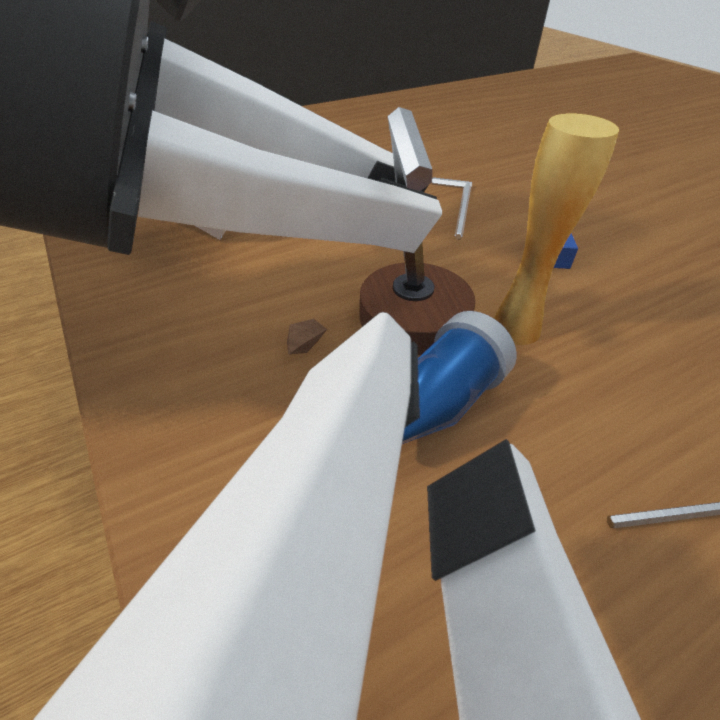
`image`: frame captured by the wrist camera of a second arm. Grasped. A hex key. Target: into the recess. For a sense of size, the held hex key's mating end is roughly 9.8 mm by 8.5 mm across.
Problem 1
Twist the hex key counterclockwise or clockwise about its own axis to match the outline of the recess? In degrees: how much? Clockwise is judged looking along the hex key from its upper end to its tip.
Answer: 5° counterclockwise
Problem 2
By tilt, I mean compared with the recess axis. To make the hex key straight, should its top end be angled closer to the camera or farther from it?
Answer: It should be angled farther from the camera.
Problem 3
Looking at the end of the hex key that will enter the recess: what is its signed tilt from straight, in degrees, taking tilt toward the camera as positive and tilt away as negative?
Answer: -15°
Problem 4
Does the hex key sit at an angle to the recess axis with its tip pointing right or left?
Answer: right
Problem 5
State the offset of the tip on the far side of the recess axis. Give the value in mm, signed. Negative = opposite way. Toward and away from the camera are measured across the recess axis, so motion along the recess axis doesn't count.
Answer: 1.0
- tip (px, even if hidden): [415, 279]
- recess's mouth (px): [413, 284]
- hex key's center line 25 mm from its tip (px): [412, 243]
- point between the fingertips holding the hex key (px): [419, 210]
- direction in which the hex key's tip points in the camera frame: [0.15, 0.52, 0.84]
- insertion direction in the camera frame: [-0.02, 0.71, 0.71]
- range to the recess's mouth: 24.4 cm
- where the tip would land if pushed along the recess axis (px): [414, 283]
